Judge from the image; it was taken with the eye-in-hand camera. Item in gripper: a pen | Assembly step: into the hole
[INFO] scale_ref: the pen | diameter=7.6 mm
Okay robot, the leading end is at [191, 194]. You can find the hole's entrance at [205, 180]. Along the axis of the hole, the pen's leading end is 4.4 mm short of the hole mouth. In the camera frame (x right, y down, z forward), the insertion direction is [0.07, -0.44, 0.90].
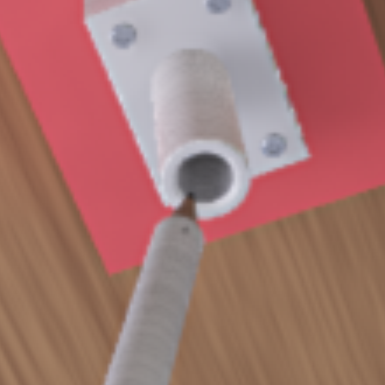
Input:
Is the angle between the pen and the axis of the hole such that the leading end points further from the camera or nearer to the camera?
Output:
Further
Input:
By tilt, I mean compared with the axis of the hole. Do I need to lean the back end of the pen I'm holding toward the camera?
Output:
No.
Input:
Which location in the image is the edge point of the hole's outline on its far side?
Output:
[209, 205]
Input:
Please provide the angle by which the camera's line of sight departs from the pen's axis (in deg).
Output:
28.2°
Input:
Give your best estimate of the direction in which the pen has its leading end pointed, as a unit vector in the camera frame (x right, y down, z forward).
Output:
[0.26, -0.41, 0.87]
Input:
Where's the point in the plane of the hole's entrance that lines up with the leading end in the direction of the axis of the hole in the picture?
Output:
[189, 181]
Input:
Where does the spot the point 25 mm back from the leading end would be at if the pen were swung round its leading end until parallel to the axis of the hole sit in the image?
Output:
[203, 278]
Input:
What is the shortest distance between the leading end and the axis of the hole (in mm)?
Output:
3 mm
